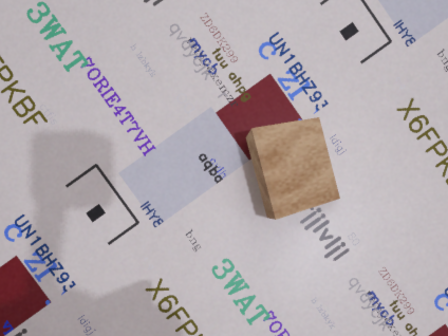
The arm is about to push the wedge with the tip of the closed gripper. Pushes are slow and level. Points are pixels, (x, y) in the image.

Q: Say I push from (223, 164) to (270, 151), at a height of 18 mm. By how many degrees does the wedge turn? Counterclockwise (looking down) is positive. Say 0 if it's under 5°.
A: -16

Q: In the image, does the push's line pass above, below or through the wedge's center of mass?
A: Above it

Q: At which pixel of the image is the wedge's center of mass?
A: (286, 169)

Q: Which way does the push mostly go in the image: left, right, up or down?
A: right
